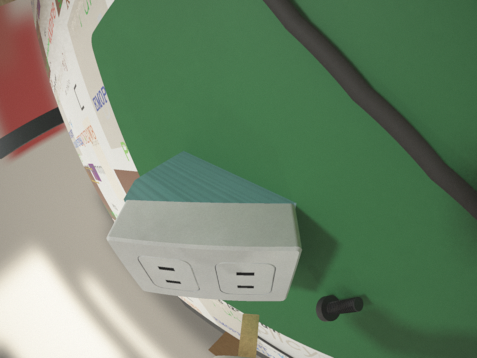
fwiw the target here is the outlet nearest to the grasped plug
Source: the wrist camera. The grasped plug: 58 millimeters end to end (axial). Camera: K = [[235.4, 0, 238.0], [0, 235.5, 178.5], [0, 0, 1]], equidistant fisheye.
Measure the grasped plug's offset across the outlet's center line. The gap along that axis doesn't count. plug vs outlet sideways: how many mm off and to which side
2.6 mm, right
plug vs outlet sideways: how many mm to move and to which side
2.6 mm, left
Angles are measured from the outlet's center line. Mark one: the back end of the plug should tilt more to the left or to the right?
right
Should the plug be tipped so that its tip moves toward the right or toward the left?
Its tip should move toward the left.
